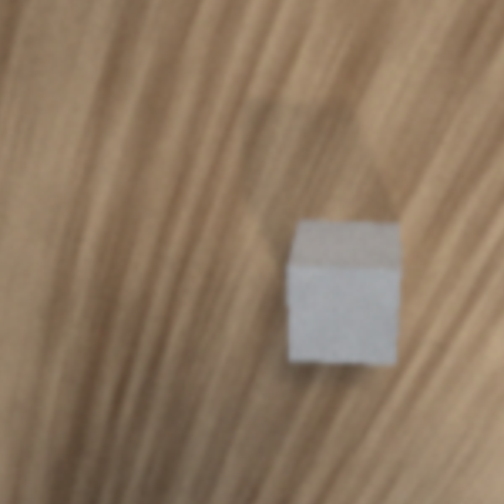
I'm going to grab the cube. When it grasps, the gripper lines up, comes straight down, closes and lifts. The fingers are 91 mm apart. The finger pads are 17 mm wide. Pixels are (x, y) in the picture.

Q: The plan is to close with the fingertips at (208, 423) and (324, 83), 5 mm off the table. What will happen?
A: A finger catches its edge, and pushes it aside.
